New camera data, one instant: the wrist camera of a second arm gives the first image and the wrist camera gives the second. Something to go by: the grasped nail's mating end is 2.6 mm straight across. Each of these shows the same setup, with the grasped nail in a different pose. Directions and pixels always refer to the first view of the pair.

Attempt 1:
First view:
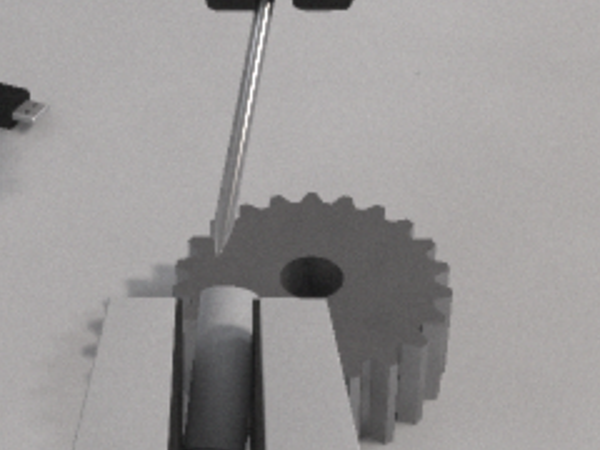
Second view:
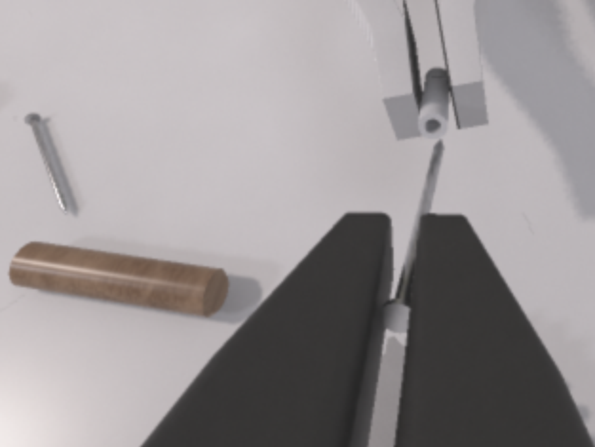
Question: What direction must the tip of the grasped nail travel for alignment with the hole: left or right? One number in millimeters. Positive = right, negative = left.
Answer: +2.2
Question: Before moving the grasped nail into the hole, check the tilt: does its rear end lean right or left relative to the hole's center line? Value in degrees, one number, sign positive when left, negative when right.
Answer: -4
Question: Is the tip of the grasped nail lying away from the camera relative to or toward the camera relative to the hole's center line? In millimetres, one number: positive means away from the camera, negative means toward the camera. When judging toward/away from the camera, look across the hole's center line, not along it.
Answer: +0.7
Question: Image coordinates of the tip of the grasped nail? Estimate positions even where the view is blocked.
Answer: (217, 256)
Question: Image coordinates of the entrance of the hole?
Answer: (230, 297)
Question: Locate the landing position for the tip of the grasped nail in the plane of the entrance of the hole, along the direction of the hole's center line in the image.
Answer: (213, 297)
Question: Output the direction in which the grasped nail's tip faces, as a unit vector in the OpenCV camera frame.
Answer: [-0.16, 0.89, -0.44]

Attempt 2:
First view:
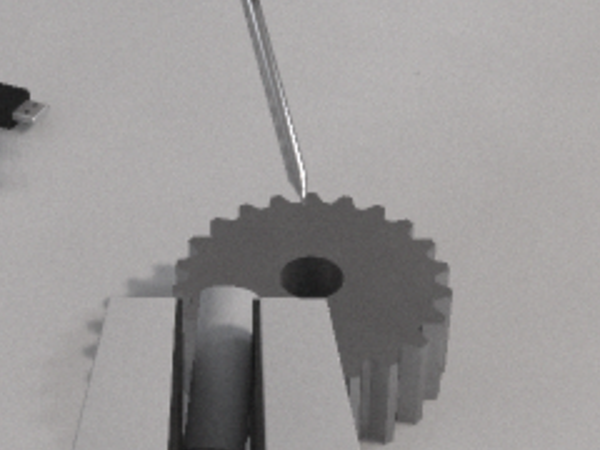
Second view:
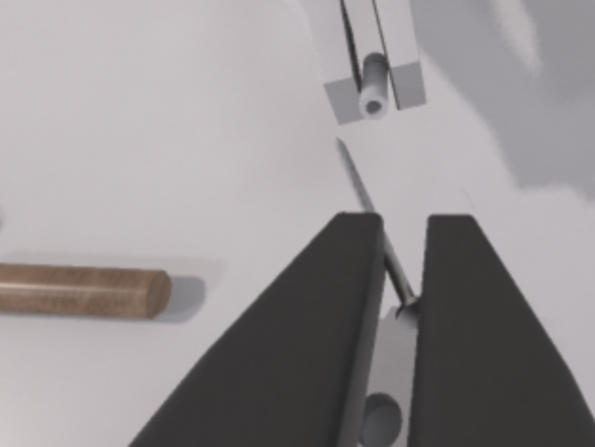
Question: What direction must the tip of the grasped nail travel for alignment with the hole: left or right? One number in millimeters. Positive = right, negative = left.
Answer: -8.4
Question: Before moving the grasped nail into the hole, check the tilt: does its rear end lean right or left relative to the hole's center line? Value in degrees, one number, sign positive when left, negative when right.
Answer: +17
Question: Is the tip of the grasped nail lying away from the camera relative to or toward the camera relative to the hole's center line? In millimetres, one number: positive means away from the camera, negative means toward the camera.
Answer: -1.4
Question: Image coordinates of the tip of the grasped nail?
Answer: (304, 203)
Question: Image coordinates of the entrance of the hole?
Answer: (230, 297)
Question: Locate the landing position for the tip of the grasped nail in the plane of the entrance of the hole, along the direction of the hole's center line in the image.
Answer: (297, 299)
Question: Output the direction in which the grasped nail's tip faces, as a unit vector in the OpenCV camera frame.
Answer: [0.21, 0.83, -0.52]

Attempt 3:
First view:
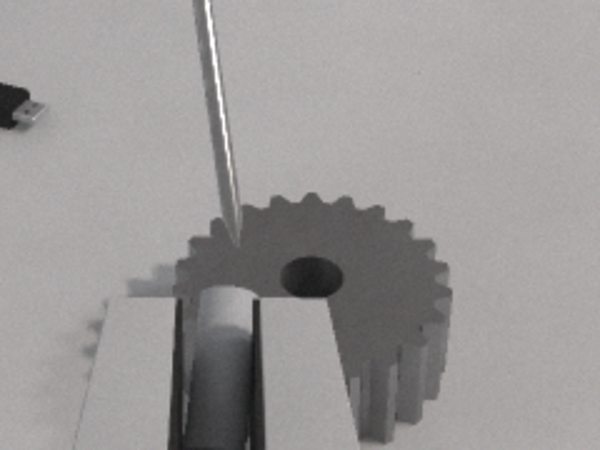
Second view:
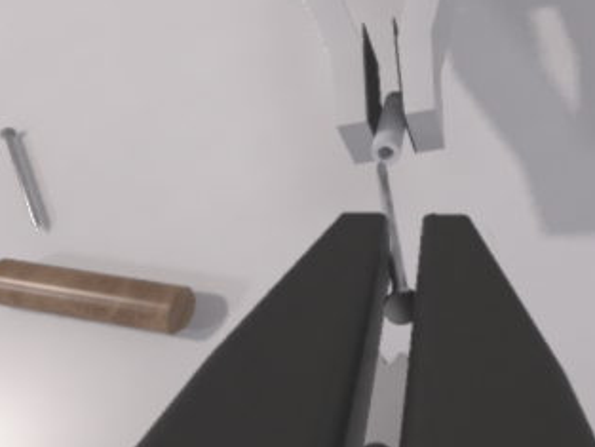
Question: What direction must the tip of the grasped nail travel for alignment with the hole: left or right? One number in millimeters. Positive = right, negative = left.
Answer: -0.1
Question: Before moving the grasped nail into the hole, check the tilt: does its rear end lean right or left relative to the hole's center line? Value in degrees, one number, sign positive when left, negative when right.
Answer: +14
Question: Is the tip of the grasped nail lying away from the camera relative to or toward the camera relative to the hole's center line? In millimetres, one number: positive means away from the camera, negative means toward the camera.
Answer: -2.0
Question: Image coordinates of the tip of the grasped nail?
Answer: (236, 246)
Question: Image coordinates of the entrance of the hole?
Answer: (230, 297)
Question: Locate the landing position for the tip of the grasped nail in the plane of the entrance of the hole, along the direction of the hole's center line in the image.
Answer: (232, 291)
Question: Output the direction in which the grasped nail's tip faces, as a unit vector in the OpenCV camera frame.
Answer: [0.14, 0.93, -0.34]

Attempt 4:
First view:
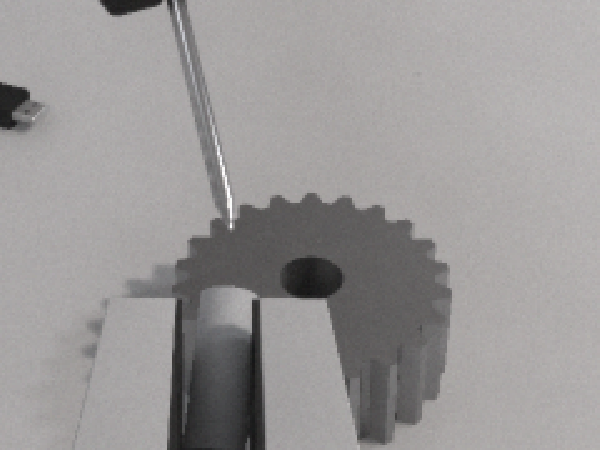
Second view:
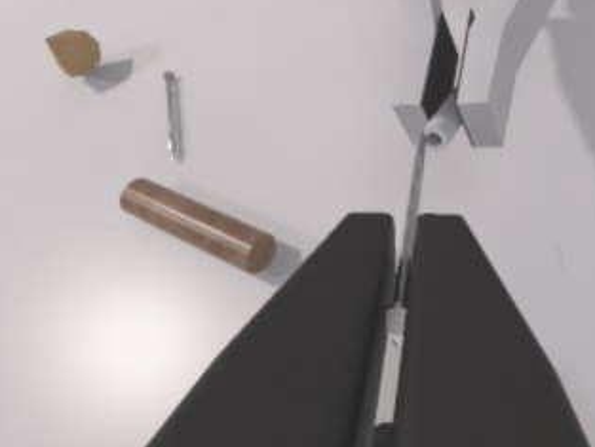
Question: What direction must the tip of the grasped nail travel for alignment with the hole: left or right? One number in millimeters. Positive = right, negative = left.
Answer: +0.7
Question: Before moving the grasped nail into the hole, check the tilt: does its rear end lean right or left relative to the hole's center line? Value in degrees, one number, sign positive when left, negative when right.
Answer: +18
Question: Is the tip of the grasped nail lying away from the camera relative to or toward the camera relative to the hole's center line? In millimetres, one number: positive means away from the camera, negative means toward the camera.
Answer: -6.3
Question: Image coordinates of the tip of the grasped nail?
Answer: (231, 230)
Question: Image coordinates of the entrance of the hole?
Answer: (230, 297)
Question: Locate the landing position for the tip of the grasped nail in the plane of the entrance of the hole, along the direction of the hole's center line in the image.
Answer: (226, 278)
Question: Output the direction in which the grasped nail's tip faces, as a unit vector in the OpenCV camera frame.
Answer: [0.22, 0.82, -0.53]

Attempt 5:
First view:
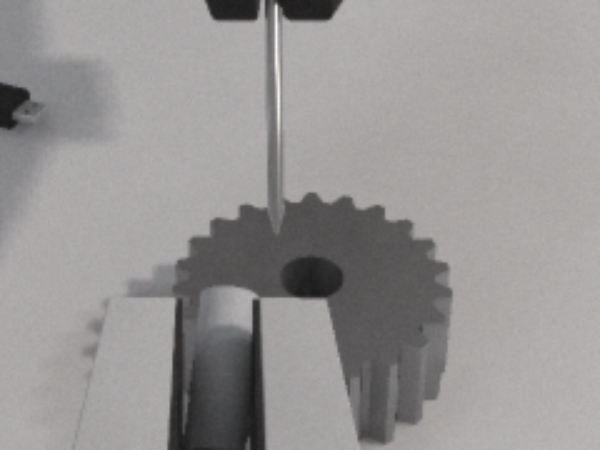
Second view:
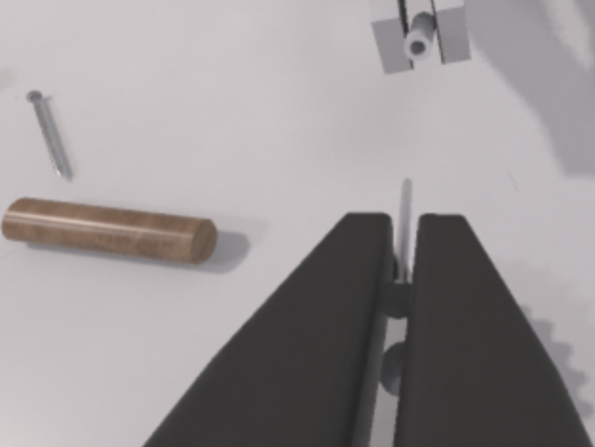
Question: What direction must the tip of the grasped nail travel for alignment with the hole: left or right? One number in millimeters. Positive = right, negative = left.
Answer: -5.6
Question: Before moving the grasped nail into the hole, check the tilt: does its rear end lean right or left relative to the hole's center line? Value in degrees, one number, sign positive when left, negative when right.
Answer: +6
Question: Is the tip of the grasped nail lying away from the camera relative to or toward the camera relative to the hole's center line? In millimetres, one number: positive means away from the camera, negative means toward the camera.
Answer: +26.3
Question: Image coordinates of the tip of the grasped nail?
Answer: (276, 234)
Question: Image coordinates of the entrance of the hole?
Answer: (230, 297)
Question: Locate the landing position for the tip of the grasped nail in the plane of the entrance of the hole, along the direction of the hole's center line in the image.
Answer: (265, 364)
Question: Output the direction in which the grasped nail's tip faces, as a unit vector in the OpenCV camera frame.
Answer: [0.01, 0.94, -0.35]
